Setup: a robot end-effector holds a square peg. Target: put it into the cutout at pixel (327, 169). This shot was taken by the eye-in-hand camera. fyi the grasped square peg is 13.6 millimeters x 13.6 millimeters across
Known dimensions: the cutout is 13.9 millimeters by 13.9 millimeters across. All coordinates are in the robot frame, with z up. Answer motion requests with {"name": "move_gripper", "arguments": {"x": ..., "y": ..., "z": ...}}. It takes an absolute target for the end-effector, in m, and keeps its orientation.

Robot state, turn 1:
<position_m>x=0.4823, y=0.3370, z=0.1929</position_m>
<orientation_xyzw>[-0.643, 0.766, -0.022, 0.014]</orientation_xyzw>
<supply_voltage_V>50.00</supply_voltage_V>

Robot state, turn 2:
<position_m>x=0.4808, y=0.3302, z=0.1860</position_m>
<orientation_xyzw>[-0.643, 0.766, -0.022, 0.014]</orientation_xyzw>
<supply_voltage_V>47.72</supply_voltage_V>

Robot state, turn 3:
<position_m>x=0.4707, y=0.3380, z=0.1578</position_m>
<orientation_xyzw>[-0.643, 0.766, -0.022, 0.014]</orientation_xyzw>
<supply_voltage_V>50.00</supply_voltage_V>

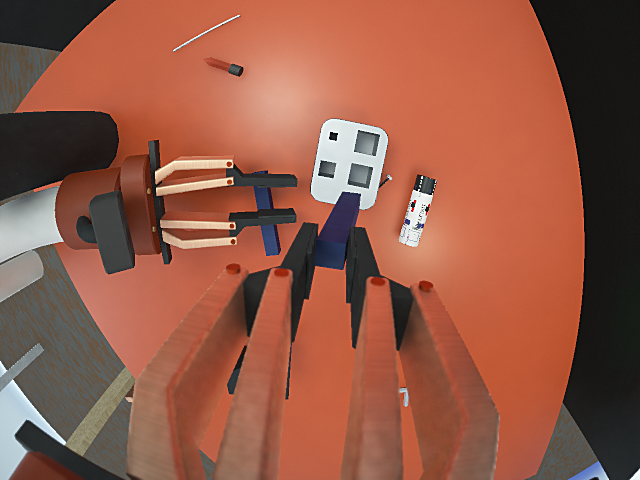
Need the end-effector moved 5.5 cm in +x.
{"name": "move_gripper", "arguments": {"x": 0.5257, "y": 0.3380, "z": 0.1578}}
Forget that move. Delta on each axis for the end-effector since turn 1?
x=-0.0116, y=0.0010, z=-0.0351
